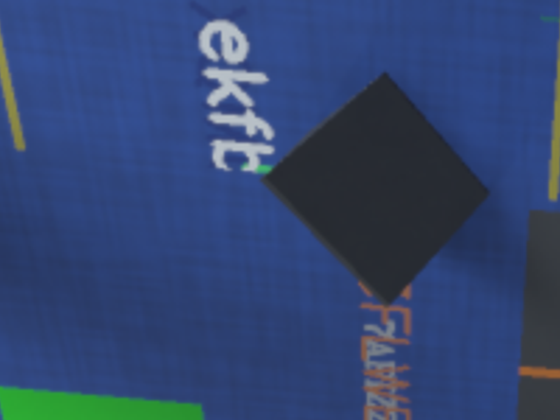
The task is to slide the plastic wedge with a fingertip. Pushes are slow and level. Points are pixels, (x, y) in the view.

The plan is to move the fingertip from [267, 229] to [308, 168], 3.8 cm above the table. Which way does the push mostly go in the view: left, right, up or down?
up

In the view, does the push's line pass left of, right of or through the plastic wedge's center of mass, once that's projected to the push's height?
Left of it

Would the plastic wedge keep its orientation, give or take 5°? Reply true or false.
false
